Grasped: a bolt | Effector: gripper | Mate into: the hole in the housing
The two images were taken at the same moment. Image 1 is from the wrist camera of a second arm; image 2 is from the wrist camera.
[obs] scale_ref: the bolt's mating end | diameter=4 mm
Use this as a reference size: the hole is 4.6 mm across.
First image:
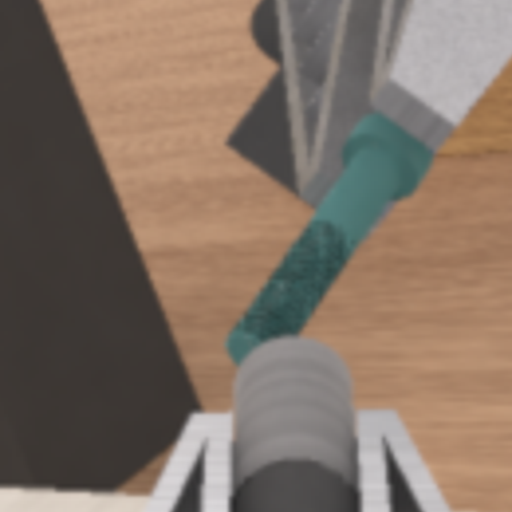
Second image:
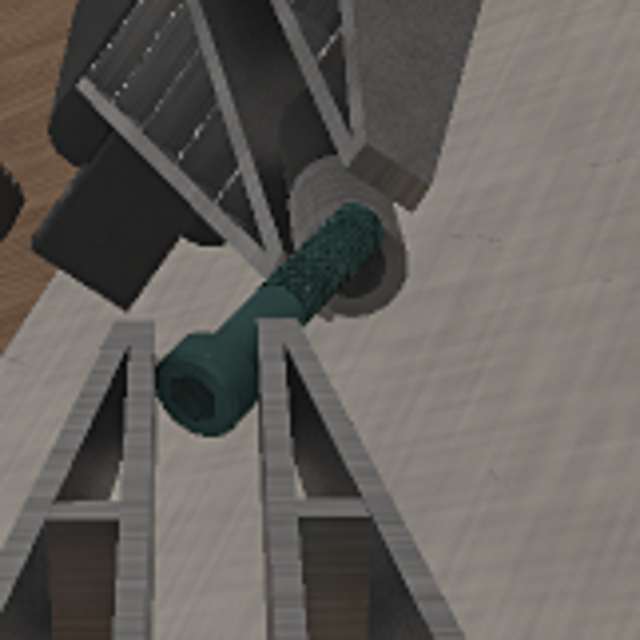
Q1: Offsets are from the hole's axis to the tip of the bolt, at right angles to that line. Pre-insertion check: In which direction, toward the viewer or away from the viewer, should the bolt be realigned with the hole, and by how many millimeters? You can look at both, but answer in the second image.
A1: Away from the viewer, 3.1 mm

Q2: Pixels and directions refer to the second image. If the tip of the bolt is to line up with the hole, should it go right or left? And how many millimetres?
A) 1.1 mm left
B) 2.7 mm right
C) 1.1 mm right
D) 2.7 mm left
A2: A

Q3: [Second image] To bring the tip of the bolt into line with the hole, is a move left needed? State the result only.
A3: Yes

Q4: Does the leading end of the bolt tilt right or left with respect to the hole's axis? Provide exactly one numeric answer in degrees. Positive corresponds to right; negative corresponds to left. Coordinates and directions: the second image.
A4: +33

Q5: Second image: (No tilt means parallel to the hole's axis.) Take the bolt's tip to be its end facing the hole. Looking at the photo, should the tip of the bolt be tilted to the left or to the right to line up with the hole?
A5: To the left.

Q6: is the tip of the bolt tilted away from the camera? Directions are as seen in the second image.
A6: no

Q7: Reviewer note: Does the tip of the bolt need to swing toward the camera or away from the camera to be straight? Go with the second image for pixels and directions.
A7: The tip needs to swing 8° away from the camera.
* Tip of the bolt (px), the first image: (249, 356)
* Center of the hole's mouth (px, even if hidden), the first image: (293, 384)
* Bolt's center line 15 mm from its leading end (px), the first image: (349, 210)
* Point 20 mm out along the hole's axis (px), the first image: (290, 242)
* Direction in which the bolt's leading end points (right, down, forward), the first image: [-0.46, 0.63, -0.63]
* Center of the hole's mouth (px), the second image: (352, 266)
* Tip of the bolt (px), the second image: (359, 226)
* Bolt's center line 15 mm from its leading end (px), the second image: (253, 335)
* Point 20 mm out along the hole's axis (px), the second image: (373, 369)
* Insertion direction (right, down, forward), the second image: [0.01, -0.22, 0.98]
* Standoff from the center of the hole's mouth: 1.2 mm
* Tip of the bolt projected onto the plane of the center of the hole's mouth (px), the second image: (358, 221)
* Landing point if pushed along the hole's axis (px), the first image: (249, 365)
